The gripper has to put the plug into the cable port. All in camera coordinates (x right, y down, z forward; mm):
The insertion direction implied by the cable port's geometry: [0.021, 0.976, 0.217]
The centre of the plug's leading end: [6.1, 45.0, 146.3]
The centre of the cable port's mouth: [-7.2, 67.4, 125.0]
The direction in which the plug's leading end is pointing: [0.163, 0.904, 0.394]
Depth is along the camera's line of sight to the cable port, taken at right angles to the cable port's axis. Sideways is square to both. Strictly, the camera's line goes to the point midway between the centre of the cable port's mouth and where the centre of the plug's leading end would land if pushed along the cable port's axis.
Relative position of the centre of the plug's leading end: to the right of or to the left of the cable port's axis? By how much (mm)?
14 mm right

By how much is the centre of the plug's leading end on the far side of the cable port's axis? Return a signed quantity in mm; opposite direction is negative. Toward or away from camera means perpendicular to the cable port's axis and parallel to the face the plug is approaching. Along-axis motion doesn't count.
25

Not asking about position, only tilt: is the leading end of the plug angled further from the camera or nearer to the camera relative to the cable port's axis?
further

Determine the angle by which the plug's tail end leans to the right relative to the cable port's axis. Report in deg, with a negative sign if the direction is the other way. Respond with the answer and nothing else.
-8
